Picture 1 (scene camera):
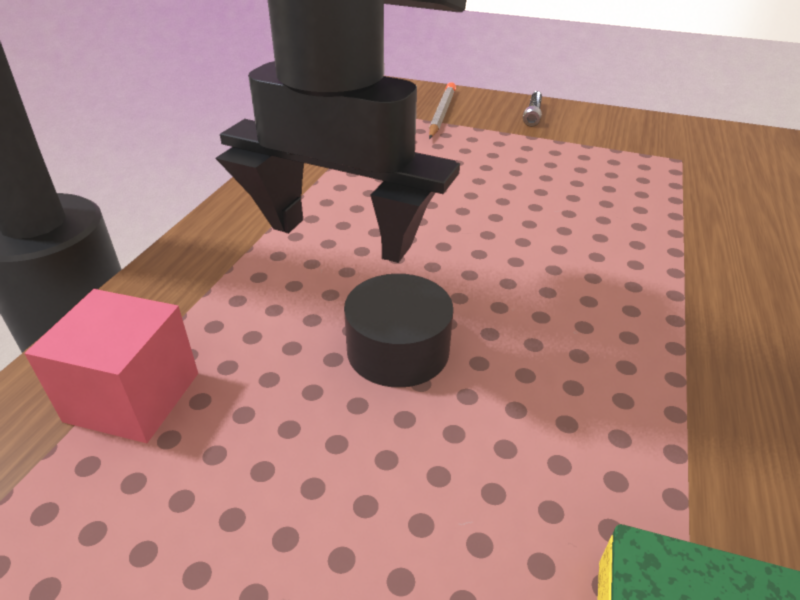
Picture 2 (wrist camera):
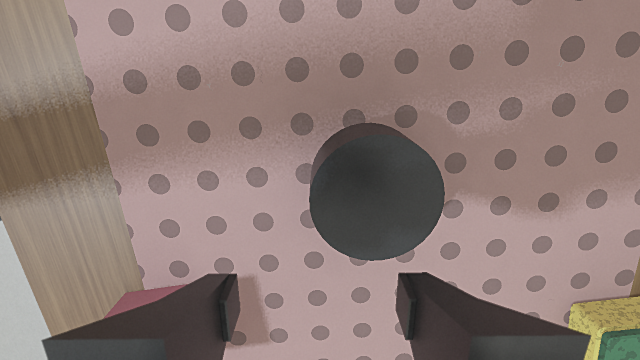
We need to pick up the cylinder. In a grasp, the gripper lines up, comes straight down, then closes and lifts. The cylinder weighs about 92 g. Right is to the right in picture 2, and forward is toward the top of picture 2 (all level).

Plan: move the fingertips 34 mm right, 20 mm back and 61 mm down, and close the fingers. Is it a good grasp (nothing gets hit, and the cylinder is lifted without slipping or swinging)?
No.
